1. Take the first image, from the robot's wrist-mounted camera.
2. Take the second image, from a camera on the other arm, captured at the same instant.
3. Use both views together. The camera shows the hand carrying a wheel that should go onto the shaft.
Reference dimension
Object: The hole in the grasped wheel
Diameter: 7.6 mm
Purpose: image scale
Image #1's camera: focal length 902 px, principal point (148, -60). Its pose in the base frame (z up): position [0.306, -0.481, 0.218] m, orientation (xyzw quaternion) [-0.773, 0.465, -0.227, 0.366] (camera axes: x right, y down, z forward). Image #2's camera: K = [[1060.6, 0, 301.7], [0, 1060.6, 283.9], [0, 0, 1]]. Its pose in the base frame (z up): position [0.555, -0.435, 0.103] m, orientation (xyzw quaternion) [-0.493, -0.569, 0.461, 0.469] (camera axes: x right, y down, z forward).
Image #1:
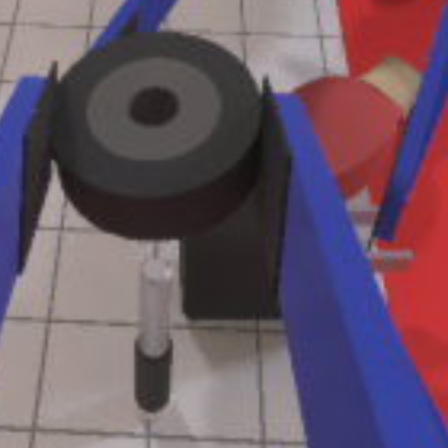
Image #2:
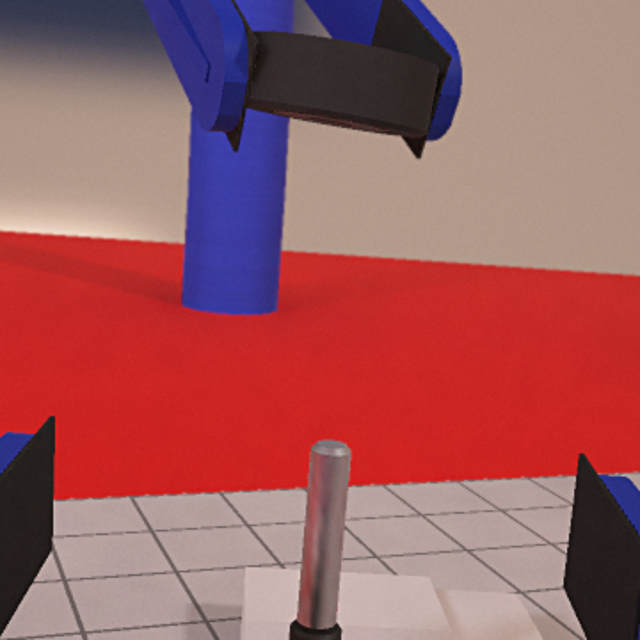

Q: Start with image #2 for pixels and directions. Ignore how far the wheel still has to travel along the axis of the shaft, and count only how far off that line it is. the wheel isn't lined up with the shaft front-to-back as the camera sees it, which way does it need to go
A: forward, toward the camera
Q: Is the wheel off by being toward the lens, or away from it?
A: Away from the lens, 10.1 mm.
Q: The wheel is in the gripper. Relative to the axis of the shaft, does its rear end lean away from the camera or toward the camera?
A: Away
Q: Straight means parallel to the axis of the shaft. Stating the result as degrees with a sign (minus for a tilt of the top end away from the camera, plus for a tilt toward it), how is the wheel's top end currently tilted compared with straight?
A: -2°
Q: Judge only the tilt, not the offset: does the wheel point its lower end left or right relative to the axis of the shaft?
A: Left
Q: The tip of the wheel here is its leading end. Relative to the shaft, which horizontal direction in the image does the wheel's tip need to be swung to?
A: Right
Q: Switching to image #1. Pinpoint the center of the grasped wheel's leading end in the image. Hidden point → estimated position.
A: (159, 154)
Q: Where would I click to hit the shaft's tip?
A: (155, 269)
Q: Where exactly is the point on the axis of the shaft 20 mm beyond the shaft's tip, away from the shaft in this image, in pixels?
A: (157, 209)
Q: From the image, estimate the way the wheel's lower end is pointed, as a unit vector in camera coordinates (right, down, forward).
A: [0.09, 0.78, 0.61]
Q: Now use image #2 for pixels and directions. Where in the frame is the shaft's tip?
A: (331, 444)
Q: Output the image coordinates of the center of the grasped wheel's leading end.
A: (330, 121)
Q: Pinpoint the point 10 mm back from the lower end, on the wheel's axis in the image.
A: (341, 58)
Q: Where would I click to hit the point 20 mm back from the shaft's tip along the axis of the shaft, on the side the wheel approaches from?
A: (342, 319)
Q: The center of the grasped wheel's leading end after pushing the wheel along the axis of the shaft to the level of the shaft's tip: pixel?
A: (305, 424)
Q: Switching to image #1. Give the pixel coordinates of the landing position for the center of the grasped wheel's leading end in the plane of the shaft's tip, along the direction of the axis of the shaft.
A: (154, 322)
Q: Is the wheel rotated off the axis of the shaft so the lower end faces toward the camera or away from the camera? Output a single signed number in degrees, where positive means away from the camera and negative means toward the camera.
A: -1
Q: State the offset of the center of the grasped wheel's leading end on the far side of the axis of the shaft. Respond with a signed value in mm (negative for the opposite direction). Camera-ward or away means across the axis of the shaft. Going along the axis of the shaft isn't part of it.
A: -11.0
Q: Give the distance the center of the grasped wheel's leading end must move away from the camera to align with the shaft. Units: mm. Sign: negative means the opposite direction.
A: 11.0
